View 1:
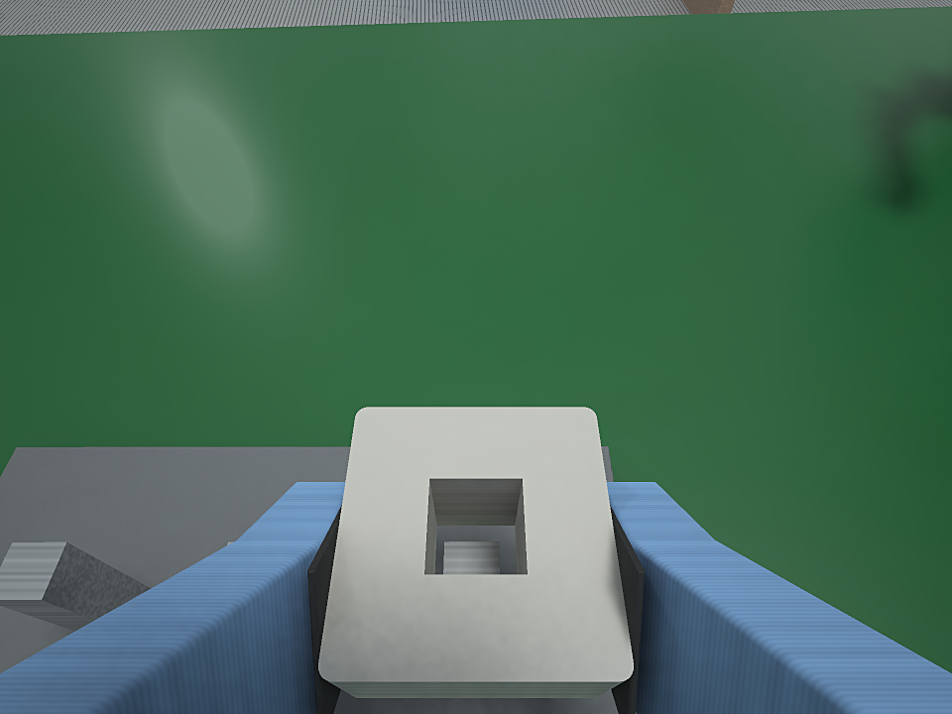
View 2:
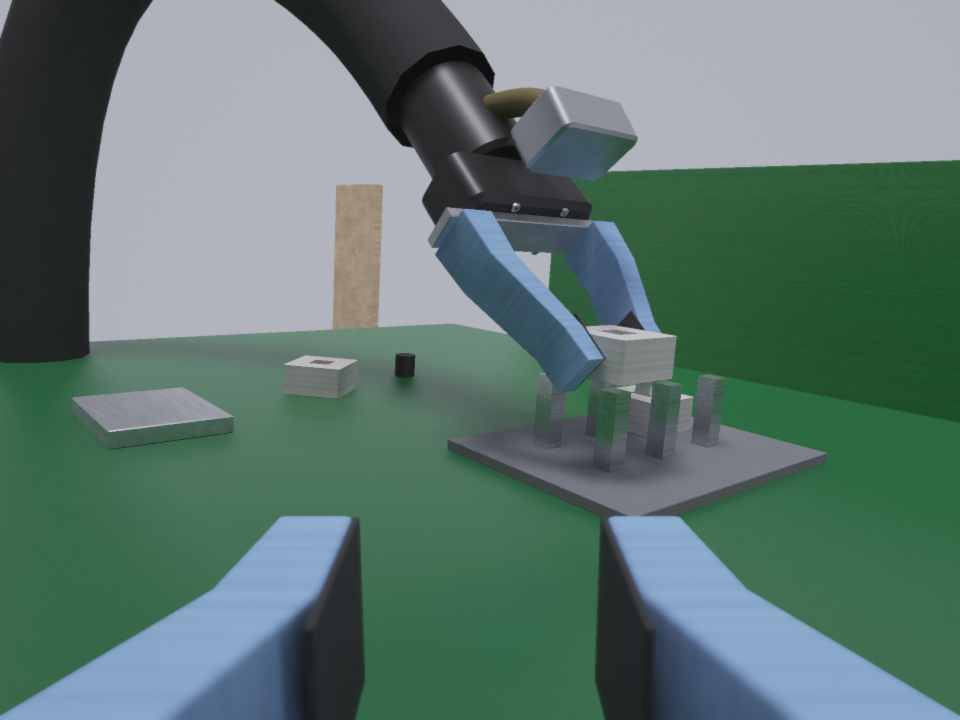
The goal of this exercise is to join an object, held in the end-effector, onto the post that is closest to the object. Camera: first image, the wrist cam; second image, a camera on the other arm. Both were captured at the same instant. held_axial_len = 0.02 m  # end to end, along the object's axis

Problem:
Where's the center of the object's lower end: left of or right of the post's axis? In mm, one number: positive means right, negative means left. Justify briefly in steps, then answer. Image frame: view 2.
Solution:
Bottom at (613, 374), post at (615, 390)
Gap along the axis ≈ 7.4 mm
Pushed straight on, it lands at (612, 390)
Its miss has a component of 3.5 px left
Scale that way ≈ 2.23 px/mm
Offset = 3.5 / 2.23 = 1.6 mm
Answer: -1.6
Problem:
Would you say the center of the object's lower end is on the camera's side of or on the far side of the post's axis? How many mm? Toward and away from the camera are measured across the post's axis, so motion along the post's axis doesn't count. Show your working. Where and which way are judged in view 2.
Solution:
View 2: bottom at (613, 374), post at (615, 390)
View 1: bottom at (475, 565), post at (471, 569)
Let g be the gap along the axis, d the offset away from view 2's camera, and s the offset to the right in view 2
s ≈ -1.6 mm
In view 2 it looks 7.3 mm out along the axis: 0.98 g + 0.2 d = 7.3
In view 1 it looks 0.8 mm across the axis (right is positive): -0.81 d - 0.59 s = 0.8
Solving: g = 7.4 mm, d = 0.2 mm
Answer: far side, 0.2 mm
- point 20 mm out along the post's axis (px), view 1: (470, 531)
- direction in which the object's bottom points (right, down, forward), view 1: [0.00, 0.60, 0.80]
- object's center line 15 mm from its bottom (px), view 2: (616, 342)
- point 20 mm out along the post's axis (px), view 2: (619, 347)
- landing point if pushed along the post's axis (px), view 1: (476, 577)
